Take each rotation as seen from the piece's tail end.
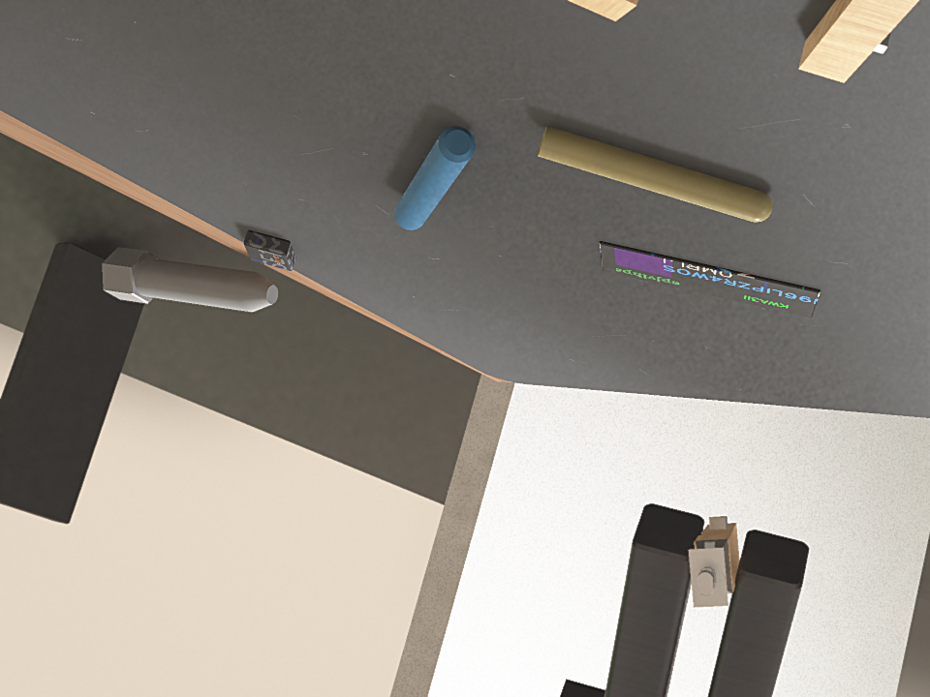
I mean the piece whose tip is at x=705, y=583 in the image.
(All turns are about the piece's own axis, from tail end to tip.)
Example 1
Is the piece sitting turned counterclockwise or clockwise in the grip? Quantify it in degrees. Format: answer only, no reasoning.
clockwise, 18°
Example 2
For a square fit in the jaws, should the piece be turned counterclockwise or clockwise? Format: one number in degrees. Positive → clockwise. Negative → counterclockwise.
-18
